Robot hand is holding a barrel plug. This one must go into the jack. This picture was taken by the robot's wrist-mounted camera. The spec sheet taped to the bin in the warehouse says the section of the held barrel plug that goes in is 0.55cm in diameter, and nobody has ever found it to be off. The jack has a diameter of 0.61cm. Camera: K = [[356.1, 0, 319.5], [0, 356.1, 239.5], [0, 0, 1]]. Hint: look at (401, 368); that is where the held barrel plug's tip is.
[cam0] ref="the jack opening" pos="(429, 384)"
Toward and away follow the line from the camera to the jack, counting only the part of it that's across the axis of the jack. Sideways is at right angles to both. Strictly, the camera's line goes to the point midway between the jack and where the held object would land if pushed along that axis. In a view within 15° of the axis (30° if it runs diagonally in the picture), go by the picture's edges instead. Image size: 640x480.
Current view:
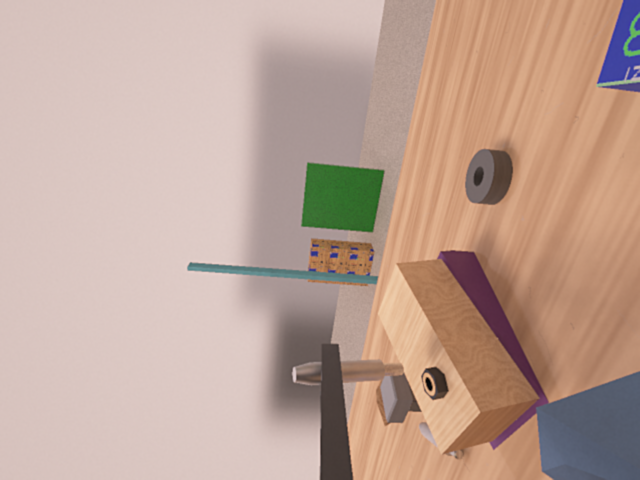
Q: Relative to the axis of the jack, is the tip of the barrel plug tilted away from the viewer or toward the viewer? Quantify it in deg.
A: 6° away

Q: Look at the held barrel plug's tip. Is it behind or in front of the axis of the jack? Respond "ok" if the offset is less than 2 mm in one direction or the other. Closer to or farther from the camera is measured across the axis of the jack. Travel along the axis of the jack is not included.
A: Behind

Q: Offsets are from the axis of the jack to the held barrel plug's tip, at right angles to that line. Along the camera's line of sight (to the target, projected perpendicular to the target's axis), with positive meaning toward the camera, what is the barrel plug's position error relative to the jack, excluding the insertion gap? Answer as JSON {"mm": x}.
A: {"mm": -7.2}
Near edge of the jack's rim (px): (432, 383)
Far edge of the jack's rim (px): (425, 384)
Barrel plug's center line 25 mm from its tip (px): (351, 371)
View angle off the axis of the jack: 62°
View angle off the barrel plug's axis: 60°
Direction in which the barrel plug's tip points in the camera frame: [0.95, 0.06, 0.30]
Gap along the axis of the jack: 0.73 cm
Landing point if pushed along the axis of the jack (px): (416, 365)
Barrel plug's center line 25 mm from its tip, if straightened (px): (350, 378)
